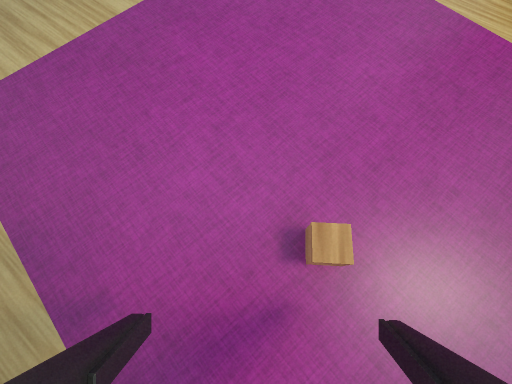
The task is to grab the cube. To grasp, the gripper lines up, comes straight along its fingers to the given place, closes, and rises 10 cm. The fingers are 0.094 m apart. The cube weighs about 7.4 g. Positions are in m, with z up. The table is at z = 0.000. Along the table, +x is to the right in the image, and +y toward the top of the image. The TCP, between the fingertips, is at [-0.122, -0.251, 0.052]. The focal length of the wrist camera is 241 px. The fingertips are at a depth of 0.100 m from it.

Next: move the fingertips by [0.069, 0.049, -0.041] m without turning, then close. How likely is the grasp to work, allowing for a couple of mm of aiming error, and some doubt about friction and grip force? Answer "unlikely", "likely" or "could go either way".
could go either way

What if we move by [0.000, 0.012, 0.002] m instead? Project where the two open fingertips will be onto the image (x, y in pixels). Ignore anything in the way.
[154, 291] and [374, 296]

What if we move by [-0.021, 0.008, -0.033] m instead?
[142, 296] and [309, 300]

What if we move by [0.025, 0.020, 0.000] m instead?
[214, 272] and [429, 276]

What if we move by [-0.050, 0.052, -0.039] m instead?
[113, 222] and [257, 224]

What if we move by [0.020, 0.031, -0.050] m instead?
[221, 257] and [366, 260]
